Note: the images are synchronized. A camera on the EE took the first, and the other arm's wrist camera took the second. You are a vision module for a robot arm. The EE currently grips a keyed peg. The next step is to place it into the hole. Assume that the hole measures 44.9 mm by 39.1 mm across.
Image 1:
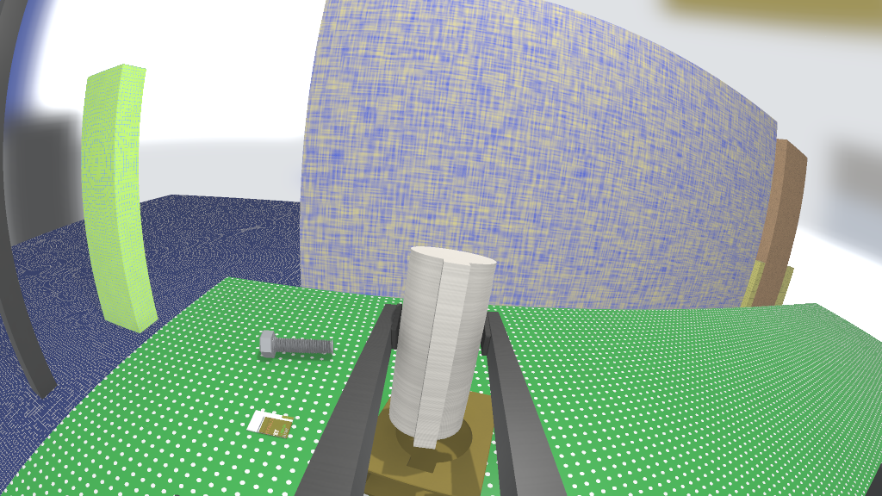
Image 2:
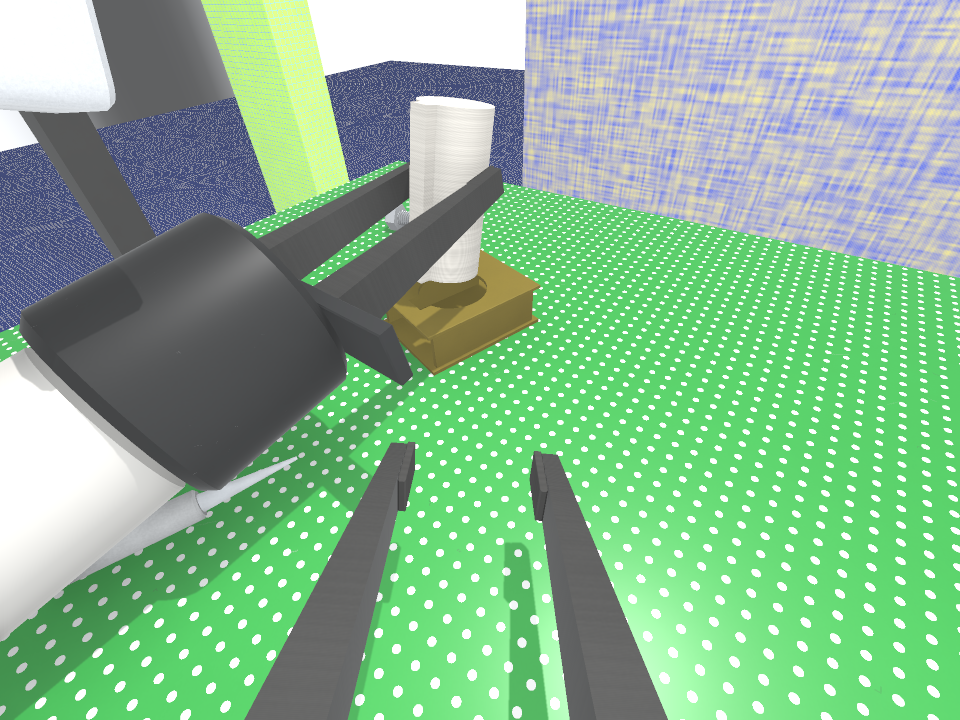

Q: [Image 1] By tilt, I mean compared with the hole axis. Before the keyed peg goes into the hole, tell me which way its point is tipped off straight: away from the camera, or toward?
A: Toward
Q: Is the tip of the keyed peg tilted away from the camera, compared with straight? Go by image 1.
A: No
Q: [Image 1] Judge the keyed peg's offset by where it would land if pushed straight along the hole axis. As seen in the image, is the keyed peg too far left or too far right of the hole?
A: Too far left
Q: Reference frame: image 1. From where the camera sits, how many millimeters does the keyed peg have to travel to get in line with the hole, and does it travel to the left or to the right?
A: 5.4 mm, to the right
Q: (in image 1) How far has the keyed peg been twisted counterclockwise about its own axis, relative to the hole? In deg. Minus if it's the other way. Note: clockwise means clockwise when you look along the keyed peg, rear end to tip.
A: 14
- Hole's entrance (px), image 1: x=434, y=432
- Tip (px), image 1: x=425, y=416
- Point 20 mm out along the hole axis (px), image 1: x=438, y=406
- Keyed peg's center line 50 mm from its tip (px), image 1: x=441, y=325
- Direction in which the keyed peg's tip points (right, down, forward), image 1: [-0.16, 0.98, 0.10]
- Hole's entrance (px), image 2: x=452, y=288
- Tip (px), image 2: x=445, y=268
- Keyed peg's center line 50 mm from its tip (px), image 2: x=451, y=175
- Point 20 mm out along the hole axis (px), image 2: x=449, y=256
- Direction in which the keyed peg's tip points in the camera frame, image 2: [-0.10, 0.81, 0.58]
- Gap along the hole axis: 10.5 mm
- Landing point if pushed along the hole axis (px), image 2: x=447, y=284
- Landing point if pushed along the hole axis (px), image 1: x=424, y=429
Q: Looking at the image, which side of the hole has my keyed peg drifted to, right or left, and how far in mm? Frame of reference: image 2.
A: Left, 2.8 mm
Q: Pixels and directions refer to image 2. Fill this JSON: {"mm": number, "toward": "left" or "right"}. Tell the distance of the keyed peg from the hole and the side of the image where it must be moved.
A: {"mm": 2.8, "toward": "right"}
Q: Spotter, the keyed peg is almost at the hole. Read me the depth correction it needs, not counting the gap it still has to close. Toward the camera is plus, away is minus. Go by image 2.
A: +4.7 mm
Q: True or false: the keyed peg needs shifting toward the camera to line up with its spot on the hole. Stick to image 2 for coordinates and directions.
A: True
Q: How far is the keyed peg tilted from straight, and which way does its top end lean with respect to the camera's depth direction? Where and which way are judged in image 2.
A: 5 degrees, top end away from the camera
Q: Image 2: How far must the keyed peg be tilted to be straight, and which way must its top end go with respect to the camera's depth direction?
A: 5 degrees, top end toward the camera
